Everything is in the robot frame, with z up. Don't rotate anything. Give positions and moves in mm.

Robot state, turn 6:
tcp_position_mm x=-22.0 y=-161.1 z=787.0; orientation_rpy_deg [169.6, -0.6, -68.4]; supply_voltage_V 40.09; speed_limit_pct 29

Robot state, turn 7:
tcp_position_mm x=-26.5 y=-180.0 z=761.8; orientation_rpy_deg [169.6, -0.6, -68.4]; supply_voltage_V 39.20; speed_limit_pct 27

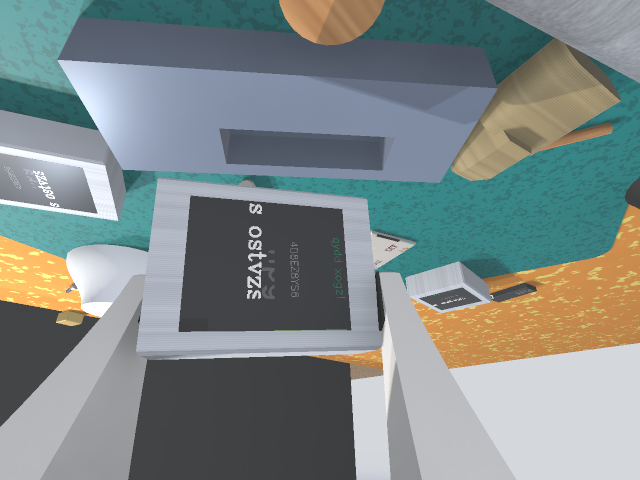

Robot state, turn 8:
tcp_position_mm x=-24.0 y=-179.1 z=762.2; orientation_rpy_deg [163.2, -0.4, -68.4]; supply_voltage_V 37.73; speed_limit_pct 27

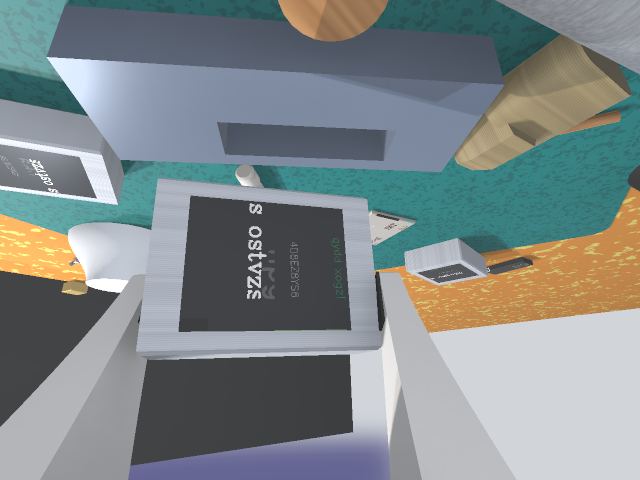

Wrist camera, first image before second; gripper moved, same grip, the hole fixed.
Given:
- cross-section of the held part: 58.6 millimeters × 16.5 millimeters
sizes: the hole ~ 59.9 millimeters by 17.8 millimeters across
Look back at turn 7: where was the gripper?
x=-26.5 y=-180.0 z=761.8

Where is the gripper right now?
x=-24.0 y=-179.1 z=762.2

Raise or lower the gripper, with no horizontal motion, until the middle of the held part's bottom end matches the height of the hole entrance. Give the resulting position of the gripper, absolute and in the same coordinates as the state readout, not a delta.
x=-24.0 y=-179.1 z=734.4
